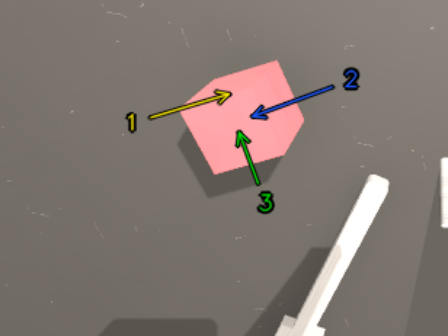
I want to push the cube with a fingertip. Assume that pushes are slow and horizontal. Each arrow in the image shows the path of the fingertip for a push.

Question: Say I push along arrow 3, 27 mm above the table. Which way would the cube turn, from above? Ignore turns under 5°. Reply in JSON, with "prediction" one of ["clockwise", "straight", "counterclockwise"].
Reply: {"prediction": "clockwise"}
